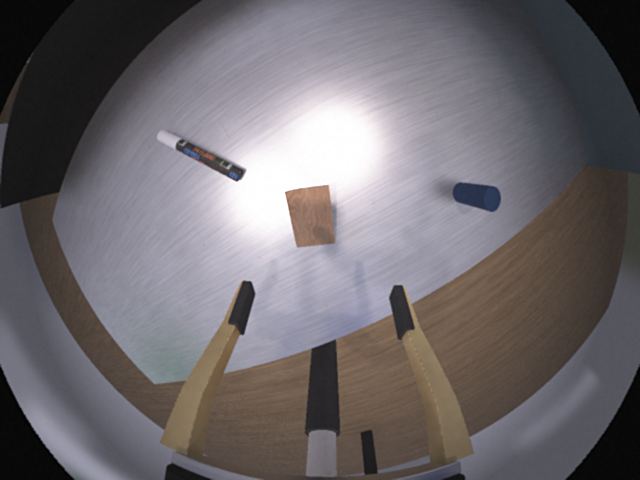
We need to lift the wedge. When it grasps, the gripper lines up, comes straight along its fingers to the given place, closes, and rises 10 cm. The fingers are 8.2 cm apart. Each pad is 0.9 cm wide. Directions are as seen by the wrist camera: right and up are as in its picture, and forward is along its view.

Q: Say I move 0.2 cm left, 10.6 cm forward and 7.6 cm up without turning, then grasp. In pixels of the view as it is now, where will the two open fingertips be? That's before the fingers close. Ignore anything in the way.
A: [281, 197] and [357, 198]

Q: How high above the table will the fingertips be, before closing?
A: 1.1 cm

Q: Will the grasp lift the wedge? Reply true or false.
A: true

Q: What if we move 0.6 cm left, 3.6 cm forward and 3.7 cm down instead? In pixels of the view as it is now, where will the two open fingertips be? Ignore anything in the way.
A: [263, 321] and [366, 325]

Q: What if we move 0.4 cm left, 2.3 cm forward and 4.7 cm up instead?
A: [257, 214] and [375, 217]

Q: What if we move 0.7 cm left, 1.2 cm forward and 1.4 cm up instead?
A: [248, 262] and [375, 266]

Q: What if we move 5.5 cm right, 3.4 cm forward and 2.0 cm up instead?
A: [341, 251] and [440, 253]
